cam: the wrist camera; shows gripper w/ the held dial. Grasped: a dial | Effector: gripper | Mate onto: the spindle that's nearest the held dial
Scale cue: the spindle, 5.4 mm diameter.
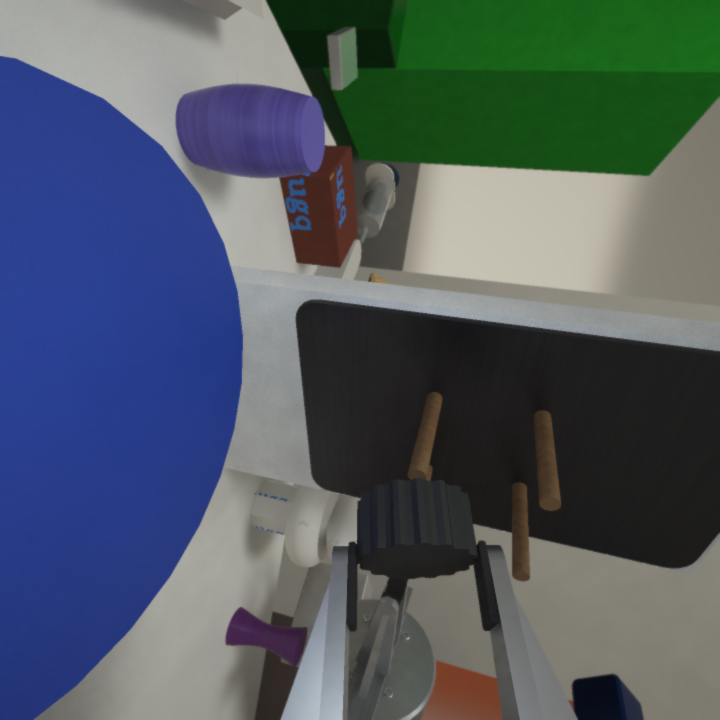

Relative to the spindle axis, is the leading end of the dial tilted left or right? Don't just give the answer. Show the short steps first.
Leading end at [412, 502]
10 mm back along its center line: [415, 541]
If it were straight, that would be at [405, 534]
The difference has a component of 11.1 px right
At about 4.07 px/mm, that's 11.1 / 4.07 = 2.7 mm
Its back end leans asin(2.7 / 10) = 16° that way, so its leading end points left
=> Left
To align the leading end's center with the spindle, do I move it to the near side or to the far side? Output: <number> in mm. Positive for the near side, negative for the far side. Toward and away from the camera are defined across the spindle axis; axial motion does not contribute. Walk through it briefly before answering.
Leading end at [412, 502], spindle at [416, 476]
Gap along the axis ≈ 10.4 mm
Pushed straight on, it lands at [419, 473]
Its miss has a component of 2.9 px to the near side
Scale that way ≈ 2.35 px/mm
Offset = 2.9 / 2.35 = 1.2 mm
=> -1.2
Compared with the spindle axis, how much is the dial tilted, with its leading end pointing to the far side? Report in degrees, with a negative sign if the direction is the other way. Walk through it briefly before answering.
If it were straight, the dial would be seen about 52° from end-on
It's seen about 67° from end-on
Its back end leans 67 - 52 = 15° to the far side, so its leading end points to the near side
=> -15
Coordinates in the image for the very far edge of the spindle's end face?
[415, 482]
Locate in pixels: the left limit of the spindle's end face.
[407, 473]
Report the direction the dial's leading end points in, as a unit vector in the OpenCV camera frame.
[0.00, -0.77, 0.64]
